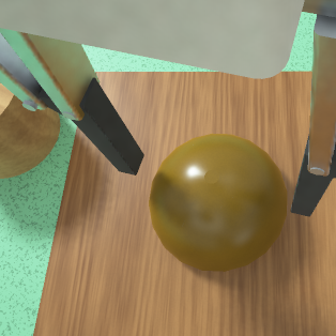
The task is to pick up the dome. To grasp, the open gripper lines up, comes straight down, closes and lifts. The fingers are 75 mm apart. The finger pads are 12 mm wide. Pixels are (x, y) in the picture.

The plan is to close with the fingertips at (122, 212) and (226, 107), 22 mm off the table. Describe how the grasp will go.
It slips out as the fingers close.
